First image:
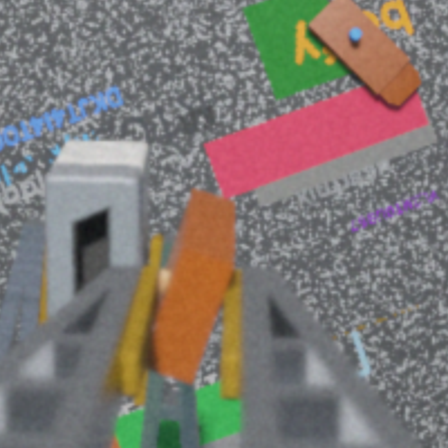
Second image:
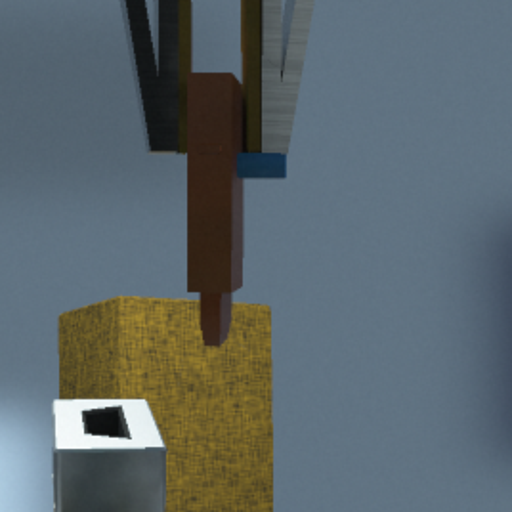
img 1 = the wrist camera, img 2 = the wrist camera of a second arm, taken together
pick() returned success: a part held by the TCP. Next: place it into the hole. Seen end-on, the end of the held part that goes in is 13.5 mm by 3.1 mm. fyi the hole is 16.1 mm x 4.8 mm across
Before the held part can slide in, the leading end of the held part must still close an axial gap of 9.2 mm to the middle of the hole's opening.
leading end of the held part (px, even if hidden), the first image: [198, 230]
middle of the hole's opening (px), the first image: [91, 261]
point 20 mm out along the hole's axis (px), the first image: [74, 311]
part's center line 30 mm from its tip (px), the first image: [189, 296]
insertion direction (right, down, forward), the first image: [0.01, -0.26, 0.97]
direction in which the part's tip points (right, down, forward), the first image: [0.01, -0.19, 0.98]
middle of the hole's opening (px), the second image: [104, 421]
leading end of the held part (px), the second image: [215, 342]
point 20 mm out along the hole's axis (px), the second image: [104, 273]
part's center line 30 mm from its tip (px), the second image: [216, 130]
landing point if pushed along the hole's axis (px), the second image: [214, 404]
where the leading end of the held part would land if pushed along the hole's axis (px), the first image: [200, 211]
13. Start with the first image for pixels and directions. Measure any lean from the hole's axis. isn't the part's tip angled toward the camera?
no
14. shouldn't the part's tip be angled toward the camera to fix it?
yes
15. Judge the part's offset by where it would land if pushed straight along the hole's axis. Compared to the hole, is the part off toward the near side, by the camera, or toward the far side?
Toward the near side, 11.5 mm.
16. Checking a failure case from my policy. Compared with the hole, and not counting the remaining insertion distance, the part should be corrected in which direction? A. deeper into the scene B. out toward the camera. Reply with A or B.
A
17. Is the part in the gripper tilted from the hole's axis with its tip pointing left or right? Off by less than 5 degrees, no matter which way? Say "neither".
neither
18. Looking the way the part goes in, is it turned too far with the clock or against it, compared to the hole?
With it
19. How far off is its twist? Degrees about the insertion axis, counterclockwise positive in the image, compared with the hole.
-17
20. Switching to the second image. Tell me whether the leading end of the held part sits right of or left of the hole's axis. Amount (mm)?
right, 15.2 mm
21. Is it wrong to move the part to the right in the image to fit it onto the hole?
Yes
